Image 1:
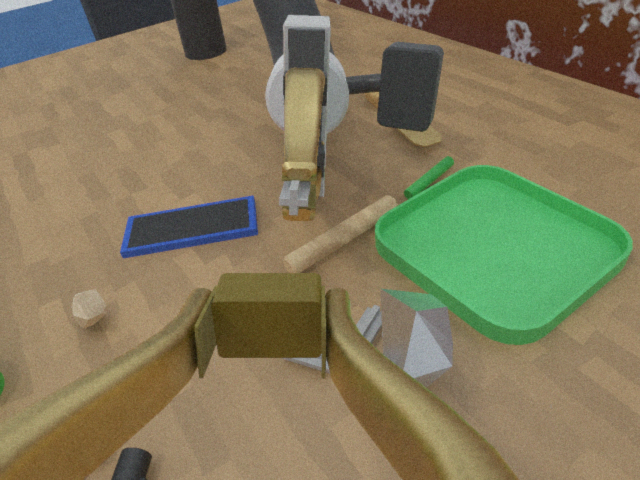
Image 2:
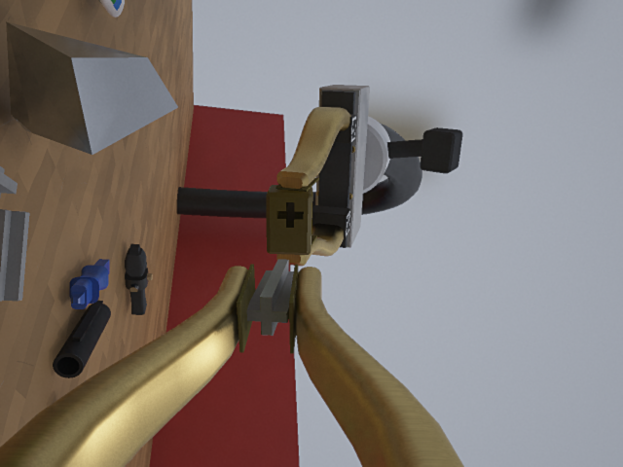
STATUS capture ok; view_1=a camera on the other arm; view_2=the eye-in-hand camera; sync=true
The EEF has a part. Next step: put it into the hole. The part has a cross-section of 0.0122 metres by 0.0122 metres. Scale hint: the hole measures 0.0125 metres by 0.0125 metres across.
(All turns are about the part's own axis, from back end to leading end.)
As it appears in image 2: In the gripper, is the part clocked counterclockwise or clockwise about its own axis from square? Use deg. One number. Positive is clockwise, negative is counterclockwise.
0
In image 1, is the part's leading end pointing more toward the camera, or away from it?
Toward
